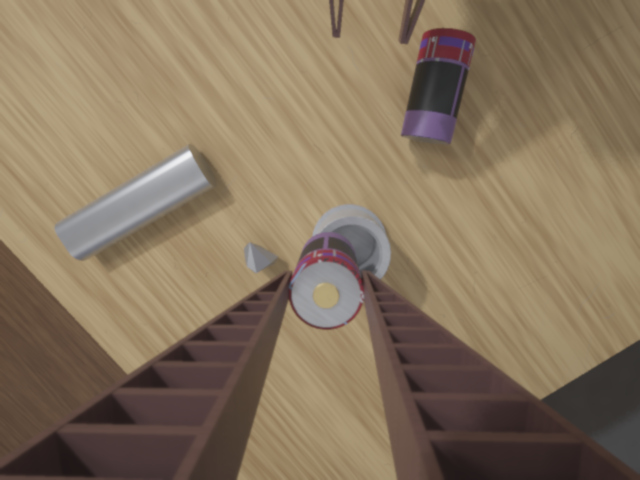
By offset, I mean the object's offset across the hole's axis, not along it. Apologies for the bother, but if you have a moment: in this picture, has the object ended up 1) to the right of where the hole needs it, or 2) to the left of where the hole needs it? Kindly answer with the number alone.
2
